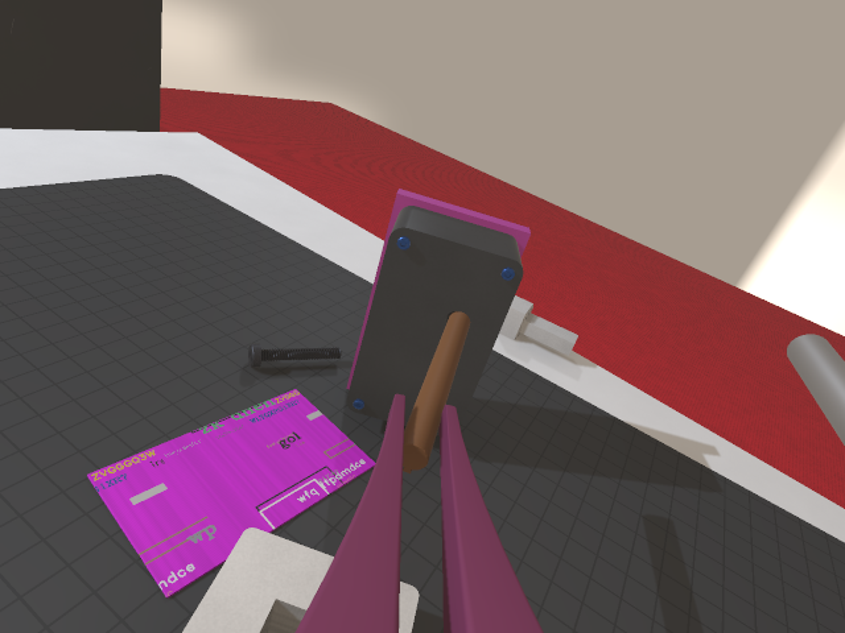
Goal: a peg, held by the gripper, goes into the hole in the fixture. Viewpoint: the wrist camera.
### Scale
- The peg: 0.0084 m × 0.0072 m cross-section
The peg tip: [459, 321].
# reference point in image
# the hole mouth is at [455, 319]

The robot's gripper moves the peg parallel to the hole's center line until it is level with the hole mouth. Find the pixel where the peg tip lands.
[460, 291]
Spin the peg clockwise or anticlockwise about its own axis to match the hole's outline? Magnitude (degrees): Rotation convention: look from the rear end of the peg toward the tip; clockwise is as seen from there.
0°
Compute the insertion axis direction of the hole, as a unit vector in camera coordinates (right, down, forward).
[0.09, -0.48, 0.87]
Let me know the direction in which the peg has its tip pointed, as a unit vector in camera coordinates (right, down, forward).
[0.22, -0.43, 0.87]
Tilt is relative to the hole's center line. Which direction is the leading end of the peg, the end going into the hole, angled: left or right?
right
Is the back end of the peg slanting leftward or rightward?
It slants leftward.
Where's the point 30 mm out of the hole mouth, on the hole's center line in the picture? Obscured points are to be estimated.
[453, 364]
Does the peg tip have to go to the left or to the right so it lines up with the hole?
Left
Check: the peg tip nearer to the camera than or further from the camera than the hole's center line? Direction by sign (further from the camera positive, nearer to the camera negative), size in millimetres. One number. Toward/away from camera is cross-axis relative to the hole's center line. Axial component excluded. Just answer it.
-12.2
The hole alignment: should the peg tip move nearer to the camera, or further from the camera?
Further
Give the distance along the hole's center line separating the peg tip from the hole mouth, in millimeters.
22.7 mm
